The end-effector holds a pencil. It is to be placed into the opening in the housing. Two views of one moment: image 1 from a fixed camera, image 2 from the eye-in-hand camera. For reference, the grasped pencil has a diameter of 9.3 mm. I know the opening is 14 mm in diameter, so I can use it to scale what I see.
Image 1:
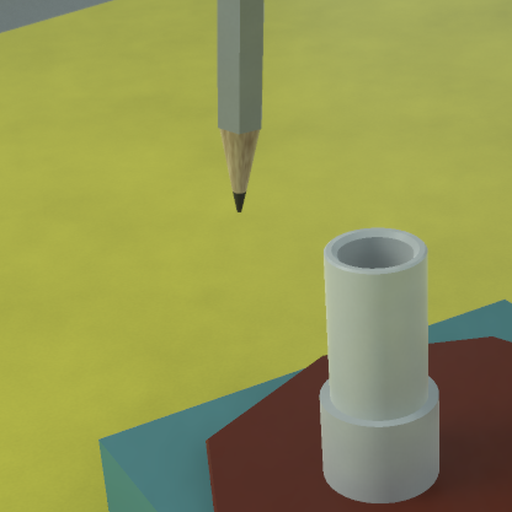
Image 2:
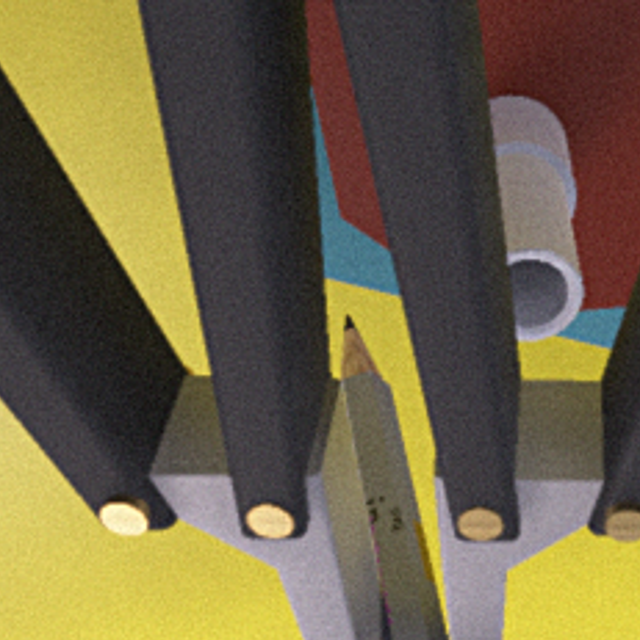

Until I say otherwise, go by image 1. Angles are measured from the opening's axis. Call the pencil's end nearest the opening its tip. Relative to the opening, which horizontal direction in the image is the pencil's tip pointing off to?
Left
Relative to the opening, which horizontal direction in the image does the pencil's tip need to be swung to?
Right
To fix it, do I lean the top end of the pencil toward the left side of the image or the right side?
Left side
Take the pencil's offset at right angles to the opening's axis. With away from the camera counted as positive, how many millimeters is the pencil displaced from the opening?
19 mm
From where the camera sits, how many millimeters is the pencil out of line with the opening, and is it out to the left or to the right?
25 mm, to the left
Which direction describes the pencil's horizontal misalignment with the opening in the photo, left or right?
Left
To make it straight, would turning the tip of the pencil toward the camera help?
Yes
